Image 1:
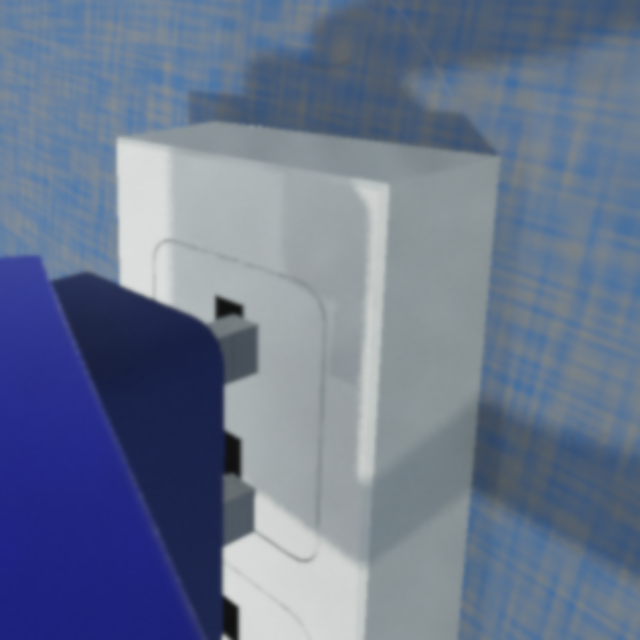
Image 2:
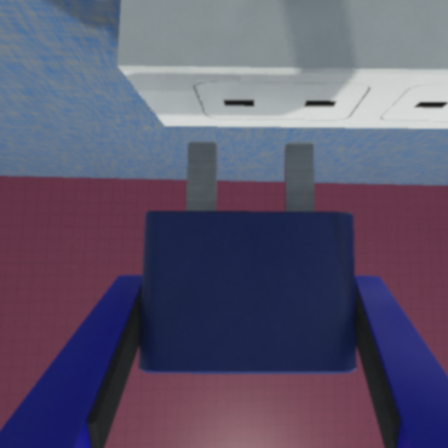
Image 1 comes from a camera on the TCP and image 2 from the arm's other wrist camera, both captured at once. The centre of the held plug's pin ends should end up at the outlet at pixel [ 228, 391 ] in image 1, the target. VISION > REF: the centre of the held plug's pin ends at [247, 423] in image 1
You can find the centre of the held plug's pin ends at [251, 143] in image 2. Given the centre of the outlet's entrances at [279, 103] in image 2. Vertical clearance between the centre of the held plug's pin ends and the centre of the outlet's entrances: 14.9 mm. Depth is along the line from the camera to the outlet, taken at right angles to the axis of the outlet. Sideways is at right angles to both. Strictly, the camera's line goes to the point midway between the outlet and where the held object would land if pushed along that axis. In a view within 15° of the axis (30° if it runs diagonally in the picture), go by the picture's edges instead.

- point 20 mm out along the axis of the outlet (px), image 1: [126, 429]
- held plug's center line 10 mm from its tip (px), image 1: [187, 448]
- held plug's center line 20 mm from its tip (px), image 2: [250, 231]
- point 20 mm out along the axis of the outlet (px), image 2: [279, 176]
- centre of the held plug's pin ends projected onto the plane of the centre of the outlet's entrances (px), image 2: [251, 81]
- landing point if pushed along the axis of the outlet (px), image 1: [327, 391]
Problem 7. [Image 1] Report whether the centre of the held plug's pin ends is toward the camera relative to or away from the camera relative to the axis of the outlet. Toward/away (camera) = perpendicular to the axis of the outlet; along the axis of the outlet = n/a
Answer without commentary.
toward
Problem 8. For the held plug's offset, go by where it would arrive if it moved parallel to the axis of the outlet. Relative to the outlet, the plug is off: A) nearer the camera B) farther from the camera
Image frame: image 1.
A
